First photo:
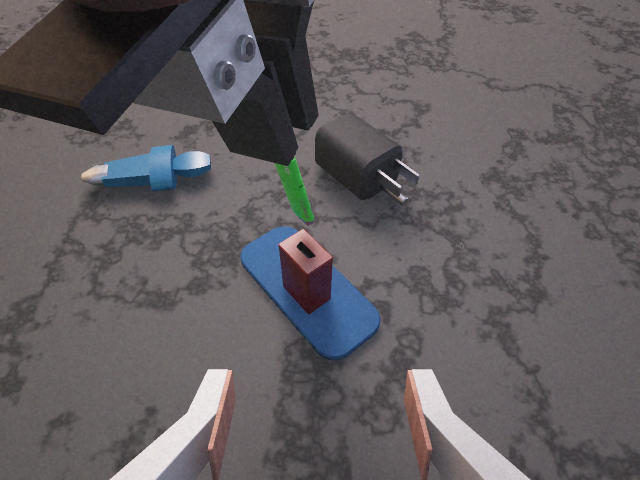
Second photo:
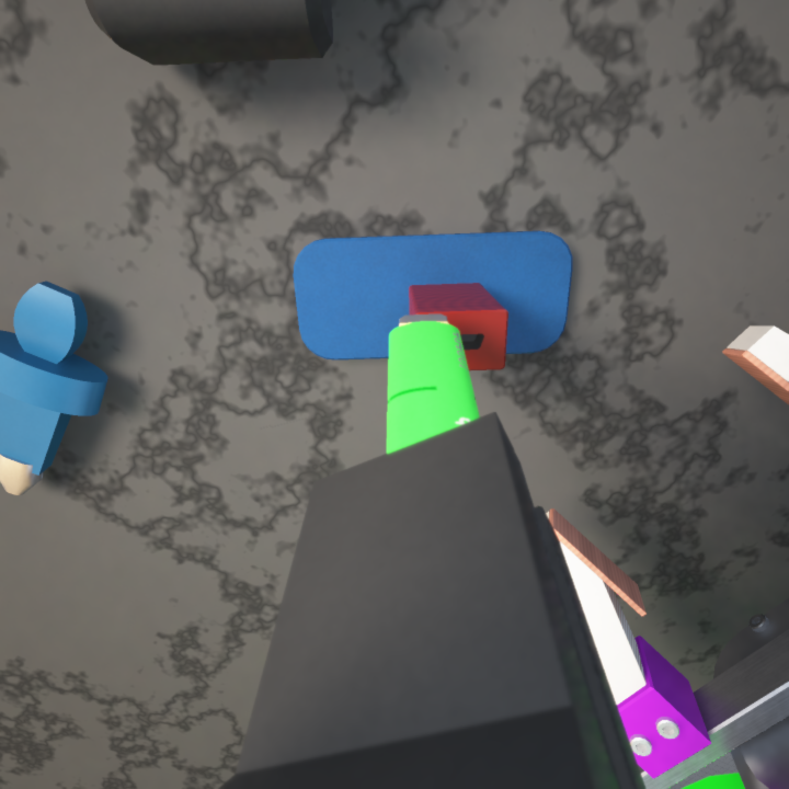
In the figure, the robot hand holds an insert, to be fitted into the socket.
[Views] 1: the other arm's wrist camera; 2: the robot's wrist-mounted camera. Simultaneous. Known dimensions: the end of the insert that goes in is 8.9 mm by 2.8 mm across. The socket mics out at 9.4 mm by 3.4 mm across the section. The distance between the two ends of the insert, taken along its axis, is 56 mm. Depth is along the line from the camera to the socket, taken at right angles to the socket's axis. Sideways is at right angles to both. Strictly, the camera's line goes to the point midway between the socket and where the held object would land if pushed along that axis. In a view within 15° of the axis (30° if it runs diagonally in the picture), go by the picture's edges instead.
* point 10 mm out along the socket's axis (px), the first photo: (304, 234)
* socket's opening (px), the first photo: (305, 250)
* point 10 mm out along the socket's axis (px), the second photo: (468, 358)
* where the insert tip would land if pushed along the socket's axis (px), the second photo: (420, 312)
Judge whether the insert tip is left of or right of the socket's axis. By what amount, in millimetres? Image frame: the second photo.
left, 5 mm
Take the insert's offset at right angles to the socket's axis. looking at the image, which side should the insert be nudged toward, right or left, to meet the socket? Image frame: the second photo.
right
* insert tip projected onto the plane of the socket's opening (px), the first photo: (305, 229)
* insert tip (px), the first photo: (305, 220)
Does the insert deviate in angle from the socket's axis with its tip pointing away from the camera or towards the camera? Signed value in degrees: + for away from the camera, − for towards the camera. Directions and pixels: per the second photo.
-11
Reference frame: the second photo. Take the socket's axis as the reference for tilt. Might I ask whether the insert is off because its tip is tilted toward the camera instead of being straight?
Yes
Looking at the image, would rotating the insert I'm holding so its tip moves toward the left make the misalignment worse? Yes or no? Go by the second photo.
No
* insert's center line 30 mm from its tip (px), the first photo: (287, 170)
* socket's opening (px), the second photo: (461, 342)
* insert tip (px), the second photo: (422, 319)
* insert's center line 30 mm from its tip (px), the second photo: (433, 417)
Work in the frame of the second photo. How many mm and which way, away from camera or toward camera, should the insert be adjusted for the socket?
9 mm away from the camera.
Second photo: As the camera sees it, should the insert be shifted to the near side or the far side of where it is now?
the far side
